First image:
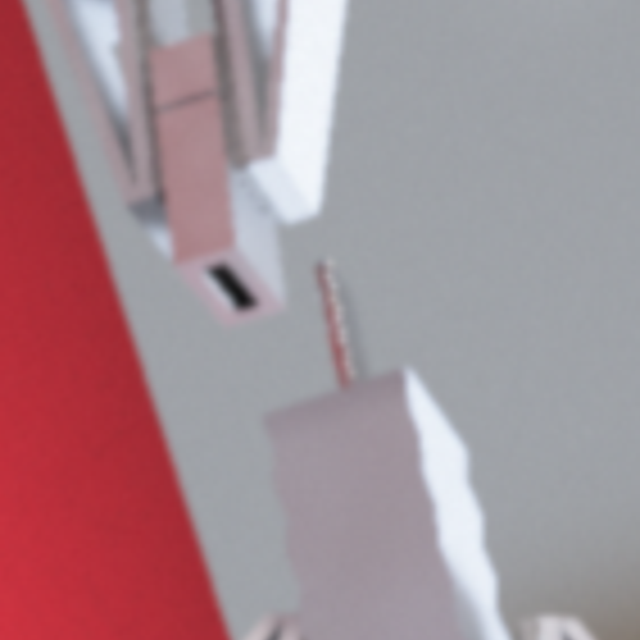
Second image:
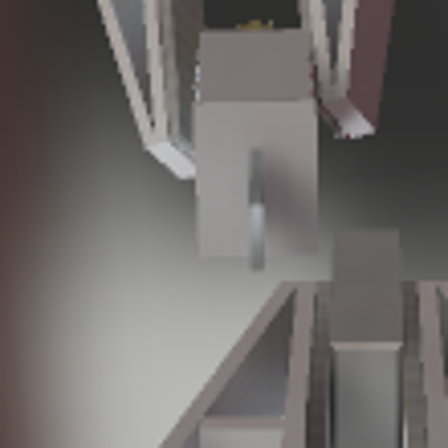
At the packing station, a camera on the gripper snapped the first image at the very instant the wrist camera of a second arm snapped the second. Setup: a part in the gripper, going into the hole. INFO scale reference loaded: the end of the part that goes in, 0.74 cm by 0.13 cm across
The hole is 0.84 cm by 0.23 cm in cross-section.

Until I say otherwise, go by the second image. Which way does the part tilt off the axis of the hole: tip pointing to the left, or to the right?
Right

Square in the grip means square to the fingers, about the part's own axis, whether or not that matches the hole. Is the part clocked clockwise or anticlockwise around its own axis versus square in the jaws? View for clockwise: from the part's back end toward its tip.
Anticlockwise

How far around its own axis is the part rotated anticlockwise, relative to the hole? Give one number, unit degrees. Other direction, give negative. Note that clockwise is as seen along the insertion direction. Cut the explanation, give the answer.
-0.2

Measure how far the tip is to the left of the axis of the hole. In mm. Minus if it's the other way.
11

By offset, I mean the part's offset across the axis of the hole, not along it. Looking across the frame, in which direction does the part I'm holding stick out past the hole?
To the left.

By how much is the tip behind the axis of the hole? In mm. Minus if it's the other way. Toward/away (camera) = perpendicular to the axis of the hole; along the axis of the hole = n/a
-2

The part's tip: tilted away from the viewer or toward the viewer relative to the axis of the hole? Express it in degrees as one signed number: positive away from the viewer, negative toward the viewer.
-0.3

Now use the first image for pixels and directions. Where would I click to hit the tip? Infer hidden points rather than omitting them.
(334, 280)

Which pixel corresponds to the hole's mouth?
(231, 288)

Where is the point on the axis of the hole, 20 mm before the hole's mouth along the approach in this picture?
(254, 480)

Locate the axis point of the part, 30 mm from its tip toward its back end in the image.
(397, 583)

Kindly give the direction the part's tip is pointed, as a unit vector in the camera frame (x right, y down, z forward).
[-0.19, -0.90, 0.40]

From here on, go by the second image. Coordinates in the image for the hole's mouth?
(366, 287)

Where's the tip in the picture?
(256, 238)

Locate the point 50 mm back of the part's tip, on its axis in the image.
(257, 80)

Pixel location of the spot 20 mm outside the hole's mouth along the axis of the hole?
(366, 209)

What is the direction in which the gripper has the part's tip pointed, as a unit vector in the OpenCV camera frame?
[0.05, 0.40, -0.92]

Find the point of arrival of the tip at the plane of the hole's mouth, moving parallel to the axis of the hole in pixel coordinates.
(254, 257)

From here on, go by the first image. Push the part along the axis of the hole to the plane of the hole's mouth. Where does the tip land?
(328, 238)
